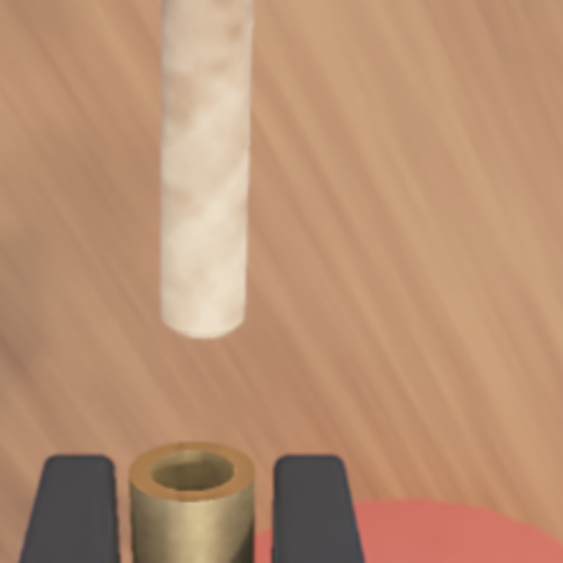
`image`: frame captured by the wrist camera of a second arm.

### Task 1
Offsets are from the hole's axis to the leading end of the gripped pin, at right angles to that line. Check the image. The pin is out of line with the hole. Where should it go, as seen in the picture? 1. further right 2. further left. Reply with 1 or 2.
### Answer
2
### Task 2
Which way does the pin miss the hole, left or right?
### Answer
right
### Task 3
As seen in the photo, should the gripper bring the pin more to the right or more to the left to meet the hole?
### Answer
It should bring it more to the left.
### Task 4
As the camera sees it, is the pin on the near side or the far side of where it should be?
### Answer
the far side
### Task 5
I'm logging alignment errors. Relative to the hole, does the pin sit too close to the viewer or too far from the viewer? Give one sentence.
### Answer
It sits too far from the viewer.
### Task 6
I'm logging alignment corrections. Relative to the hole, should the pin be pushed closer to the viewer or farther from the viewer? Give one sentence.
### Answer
It should be pushed closer to the viewer.
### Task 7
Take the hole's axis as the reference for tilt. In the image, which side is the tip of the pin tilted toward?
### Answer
Left
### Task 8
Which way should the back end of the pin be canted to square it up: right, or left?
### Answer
It should be canted left.
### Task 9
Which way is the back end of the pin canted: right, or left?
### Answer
It's canted right.
